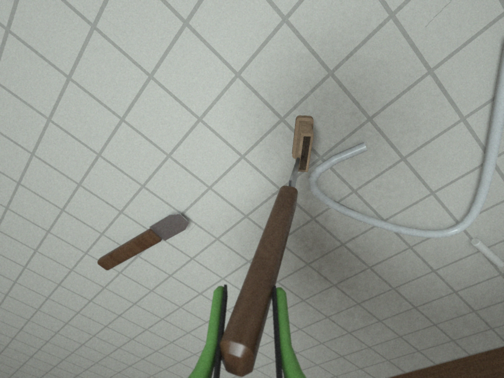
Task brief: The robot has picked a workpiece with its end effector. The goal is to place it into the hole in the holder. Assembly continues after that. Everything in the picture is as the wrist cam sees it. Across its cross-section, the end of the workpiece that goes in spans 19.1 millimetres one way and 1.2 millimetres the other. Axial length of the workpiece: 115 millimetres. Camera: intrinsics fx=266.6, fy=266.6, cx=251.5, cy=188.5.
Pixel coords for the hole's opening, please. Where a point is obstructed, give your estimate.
(304, 153)

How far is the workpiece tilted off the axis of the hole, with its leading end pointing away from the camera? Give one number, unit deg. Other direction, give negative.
3

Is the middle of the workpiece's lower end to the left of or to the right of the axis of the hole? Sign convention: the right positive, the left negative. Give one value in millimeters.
-4.7

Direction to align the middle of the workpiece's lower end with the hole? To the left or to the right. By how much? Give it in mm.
4.7 mm right

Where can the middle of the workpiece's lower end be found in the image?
(298, 166)

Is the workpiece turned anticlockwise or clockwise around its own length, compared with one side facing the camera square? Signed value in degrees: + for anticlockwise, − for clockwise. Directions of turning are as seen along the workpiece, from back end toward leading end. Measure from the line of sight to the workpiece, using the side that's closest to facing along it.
9

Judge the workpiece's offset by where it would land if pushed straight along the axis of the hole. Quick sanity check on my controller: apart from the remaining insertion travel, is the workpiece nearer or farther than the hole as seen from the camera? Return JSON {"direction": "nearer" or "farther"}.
{"direction": "farther"}

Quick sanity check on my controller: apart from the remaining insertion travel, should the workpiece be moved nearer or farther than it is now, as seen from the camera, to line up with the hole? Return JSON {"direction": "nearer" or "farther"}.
{"direction": "nearer"}

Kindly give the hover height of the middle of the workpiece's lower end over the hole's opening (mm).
0.3

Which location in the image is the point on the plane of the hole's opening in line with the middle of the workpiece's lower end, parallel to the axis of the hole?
(298, 165)

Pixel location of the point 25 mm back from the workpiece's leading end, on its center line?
(291, 187)

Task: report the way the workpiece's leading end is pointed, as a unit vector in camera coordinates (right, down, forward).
[0.28, -0.52, 0.81]

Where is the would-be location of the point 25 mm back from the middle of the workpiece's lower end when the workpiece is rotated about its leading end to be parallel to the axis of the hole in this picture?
(300, 188)

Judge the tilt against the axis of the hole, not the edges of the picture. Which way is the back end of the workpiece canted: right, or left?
It's canted left.

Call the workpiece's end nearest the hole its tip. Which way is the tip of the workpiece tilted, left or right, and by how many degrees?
Right, 11 degrees
